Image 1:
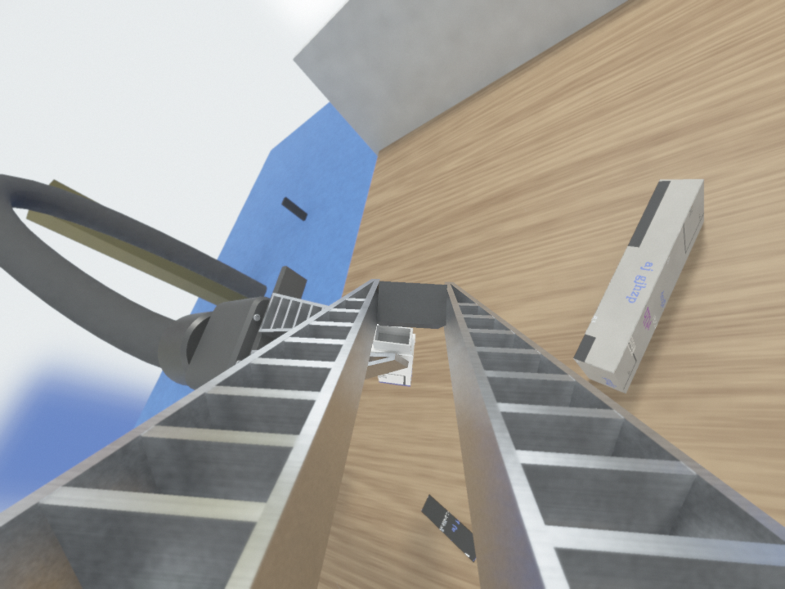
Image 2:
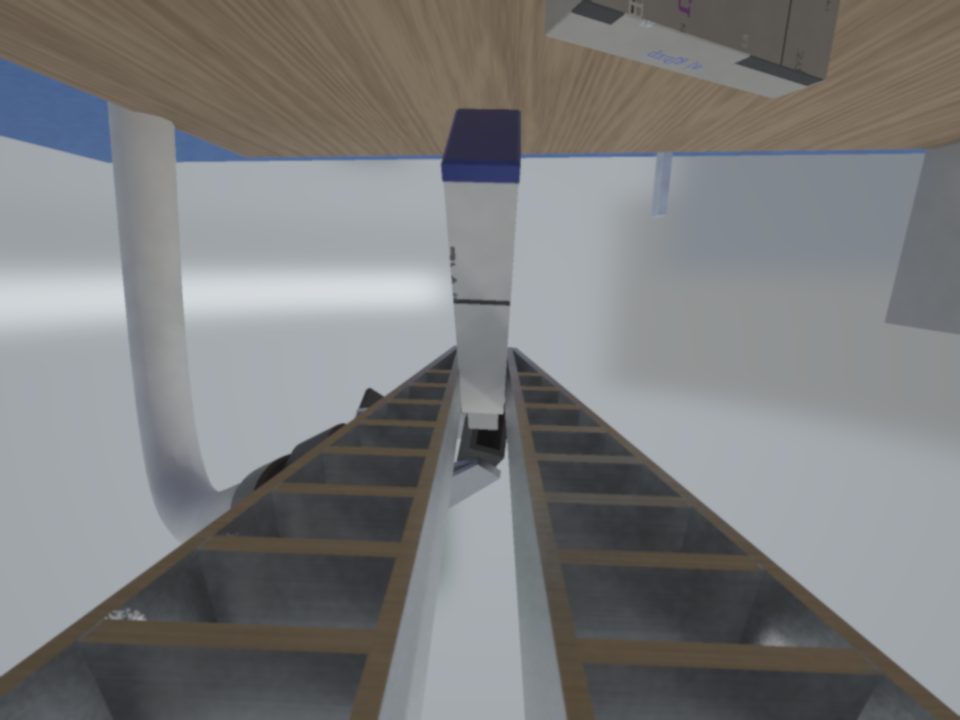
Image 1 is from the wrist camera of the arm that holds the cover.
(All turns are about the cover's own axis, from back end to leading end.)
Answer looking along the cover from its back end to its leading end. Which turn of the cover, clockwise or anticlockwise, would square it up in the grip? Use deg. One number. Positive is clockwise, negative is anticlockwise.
0
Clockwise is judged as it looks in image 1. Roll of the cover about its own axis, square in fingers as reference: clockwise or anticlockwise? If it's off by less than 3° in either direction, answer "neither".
neither
